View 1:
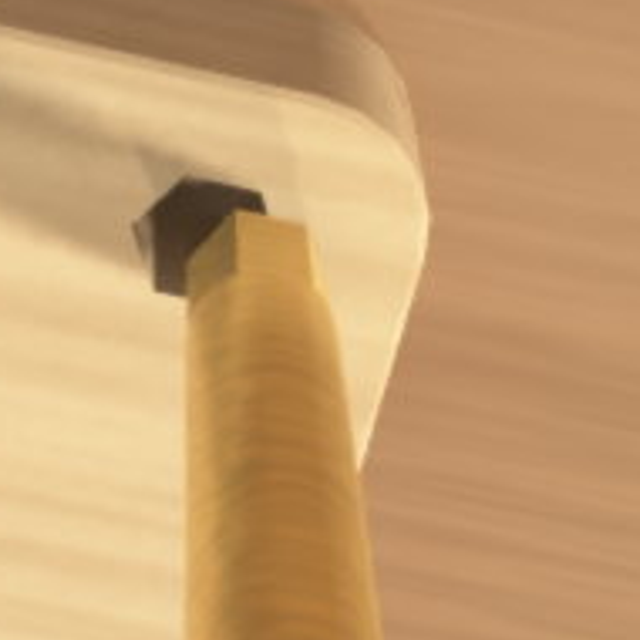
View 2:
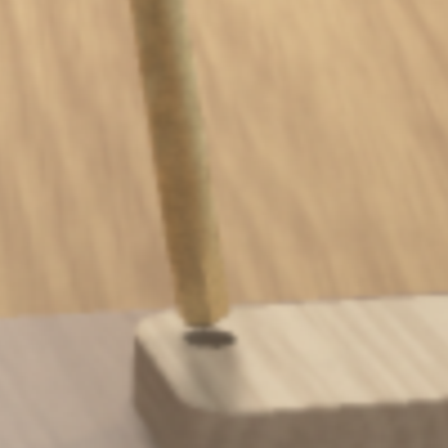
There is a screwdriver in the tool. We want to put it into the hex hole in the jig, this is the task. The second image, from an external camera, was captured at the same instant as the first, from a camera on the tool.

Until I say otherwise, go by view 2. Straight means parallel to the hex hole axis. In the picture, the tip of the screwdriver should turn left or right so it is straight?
left
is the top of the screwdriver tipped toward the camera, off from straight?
yes
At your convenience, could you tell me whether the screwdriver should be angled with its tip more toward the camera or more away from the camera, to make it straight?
Toward
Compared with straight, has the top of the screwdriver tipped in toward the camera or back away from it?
It has tipped 6.0 degrees in toward the camera.
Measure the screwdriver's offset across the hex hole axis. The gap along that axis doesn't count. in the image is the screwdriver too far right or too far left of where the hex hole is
too far left
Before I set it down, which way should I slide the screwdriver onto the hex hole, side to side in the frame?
Right
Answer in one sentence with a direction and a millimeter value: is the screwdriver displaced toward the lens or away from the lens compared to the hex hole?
It is displaced 2.7 mm away from the lens.
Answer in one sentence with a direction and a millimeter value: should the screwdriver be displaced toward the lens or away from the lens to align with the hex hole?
It should be displaced 2.7 mm toward the lens.
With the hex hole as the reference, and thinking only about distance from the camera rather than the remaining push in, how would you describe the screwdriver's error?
Further from the camera than the target
